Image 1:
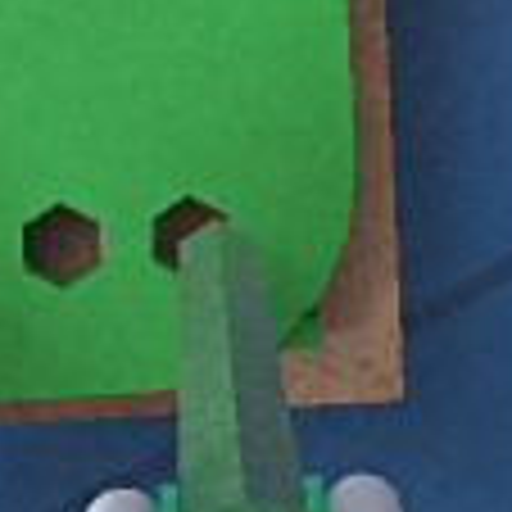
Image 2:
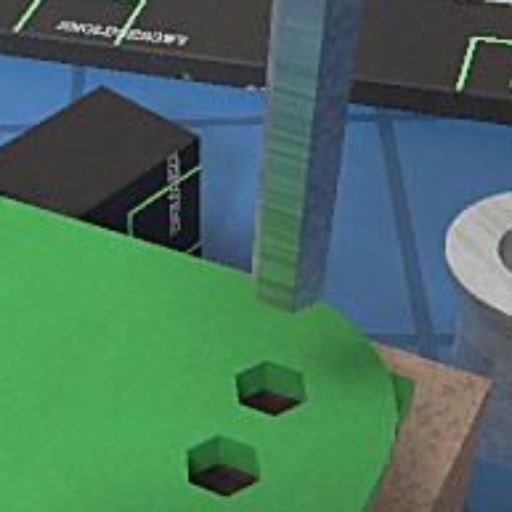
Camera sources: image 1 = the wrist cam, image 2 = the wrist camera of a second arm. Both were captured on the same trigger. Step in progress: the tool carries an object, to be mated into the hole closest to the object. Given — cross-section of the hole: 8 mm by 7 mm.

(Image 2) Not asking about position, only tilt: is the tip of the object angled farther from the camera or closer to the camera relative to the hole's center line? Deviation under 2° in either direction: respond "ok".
ok

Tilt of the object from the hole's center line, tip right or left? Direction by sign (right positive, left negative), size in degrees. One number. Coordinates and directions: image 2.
-2

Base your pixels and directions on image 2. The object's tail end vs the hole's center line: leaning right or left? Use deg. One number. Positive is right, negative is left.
2

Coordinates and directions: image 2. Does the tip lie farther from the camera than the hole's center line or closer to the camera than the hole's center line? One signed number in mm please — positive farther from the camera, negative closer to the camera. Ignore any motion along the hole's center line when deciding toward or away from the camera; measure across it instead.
2.1

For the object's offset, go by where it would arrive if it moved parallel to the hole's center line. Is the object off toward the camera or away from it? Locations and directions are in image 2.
away
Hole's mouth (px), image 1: (190, 238)
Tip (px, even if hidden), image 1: (218, 261)
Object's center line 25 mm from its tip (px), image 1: (225, 332)
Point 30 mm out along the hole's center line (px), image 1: (191, 301)
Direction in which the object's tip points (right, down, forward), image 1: [-0.05, -0.09, 0.99]
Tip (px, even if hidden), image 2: (285, 291)
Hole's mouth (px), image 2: (270, 388)
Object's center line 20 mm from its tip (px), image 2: (302, 128)
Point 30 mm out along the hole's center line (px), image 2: (282, 159)
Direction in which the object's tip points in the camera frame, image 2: [0.10, 0.72, 0.69]
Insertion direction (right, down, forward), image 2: [0.13, 0.73, 0.67]
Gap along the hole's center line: 12.0 mm
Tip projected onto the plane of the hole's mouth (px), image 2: (280, 373)
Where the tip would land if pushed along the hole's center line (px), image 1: (216, 238)

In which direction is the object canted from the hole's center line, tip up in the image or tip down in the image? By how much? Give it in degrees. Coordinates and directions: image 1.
2° up

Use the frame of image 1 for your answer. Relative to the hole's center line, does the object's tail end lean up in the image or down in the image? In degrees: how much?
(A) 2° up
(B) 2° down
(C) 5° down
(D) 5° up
B
